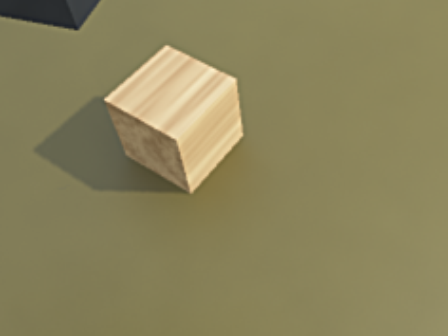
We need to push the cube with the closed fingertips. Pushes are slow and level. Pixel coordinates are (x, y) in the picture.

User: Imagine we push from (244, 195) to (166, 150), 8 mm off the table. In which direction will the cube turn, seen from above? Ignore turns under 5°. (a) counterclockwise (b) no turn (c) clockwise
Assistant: c

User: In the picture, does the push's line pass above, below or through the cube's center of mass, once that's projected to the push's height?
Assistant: Below it

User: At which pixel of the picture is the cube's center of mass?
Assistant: (178, 118)

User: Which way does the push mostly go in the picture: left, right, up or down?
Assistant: left
